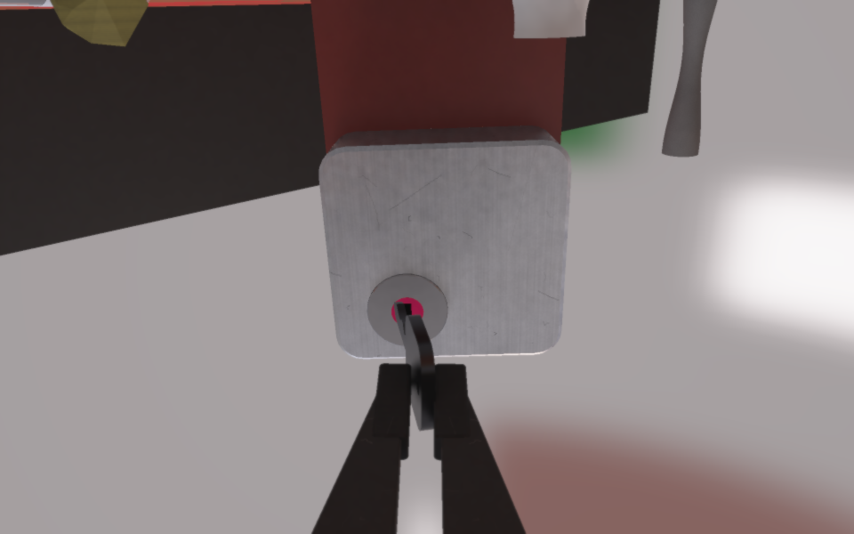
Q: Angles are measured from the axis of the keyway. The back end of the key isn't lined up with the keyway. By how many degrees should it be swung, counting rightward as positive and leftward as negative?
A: -11°

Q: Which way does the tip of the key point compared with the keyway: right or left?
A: Left

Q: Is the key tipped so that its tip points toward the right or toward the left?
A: Its tip points toward the left.

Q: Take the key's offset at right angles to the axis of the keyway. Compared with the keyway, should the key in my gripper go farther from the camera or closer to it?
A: It should go farther from the camera.

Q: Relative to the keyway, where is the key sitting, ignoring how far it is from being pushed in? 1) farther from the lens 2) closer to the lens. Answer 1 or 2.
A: 2

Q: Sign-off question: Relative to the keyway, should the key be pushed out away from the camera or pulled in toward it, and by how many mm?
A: Out away from the camera, 15.2 mm

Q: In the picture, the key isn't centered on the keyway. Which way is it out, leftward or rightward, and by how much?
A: Leftward, 3.7 mm

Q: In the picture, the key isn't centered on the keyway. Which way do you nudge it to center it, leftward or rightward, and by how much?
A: Rightward, 3.7 mm

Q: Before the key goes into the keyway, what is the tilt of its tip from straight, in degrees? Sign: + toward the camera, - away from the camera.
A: -2°

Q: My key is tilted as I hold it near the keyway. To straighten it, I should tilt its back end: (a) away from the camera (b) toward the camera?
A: a
